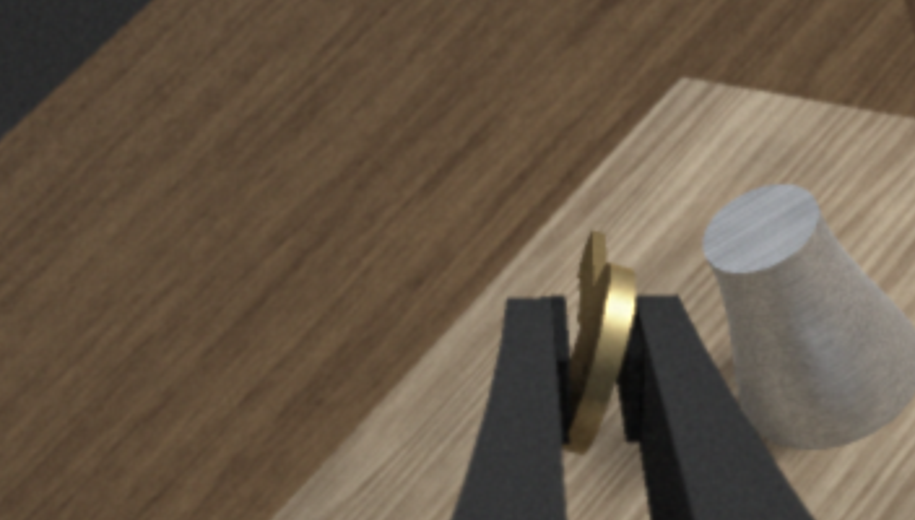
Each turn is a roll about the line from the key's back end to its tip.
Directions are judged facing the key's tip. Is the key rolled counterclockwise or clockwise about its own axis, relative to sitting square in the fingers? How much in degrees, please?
16.5° counterclockwise
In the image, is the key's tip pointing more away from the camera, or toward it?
away
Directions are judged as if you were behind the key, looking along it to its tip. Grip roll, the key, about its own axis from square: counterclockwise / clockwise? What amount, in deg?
16.5° clockwise
